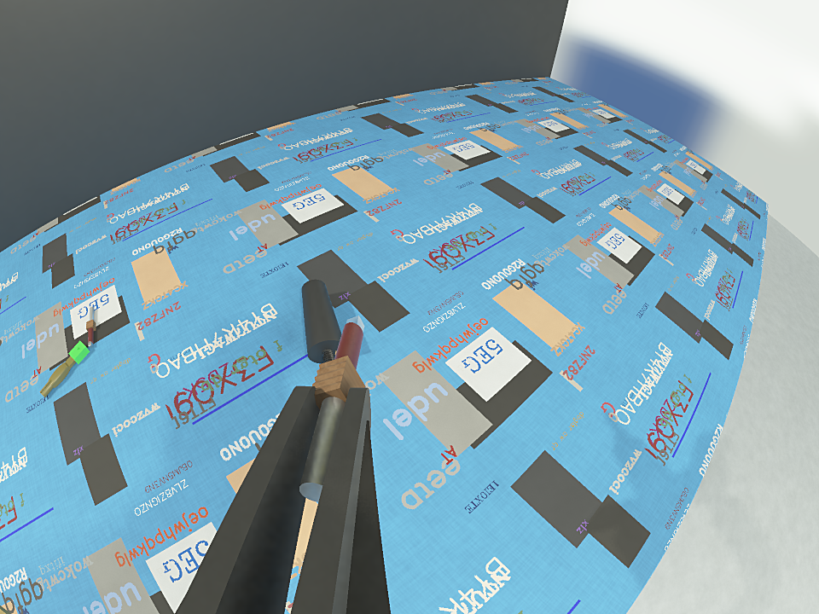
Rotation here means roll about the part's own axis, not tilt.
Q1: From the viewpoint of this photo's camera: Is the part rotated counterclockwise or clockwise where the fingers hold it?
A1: Counterclockwise
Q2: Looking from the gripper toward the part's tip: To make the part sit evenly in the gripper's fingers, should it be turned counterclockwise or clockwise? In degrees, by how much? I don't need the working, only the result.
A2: Clockwise, 21 deg
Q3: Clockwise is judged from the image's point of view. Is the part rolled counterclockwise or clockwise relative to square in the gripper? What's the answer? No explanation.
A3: Counterclockwise
